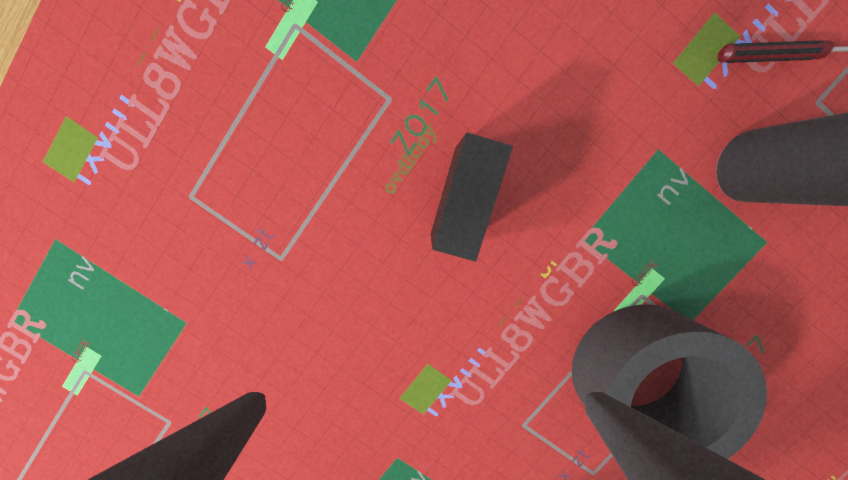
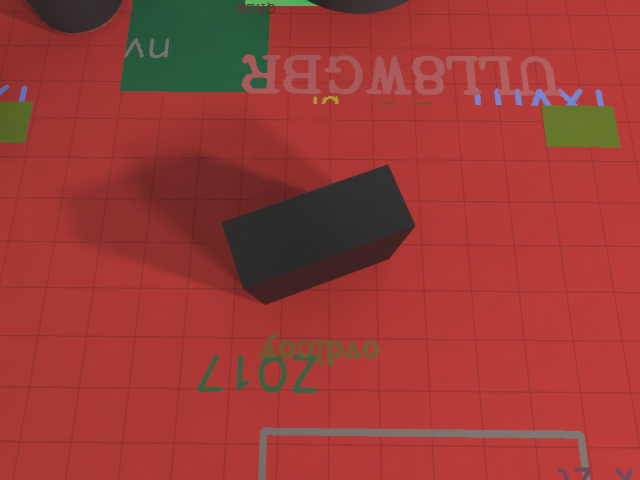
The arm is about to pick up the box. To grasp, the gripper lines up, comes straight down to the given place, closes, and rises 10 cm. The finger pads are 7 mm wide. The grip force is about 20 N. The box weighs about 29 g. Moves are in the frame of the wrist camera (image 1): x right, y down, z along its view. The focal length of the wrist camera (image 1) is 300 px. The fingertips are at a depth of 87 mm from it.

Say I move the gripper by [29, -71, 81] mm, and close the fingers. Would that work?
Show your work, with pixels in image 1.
Open fingertips: [393, 198] and [559, 197]
Their height above the table: 66 mm
Way in: clear.
Between the pads: nothing. They close 3 mm short of it.
Answer: No
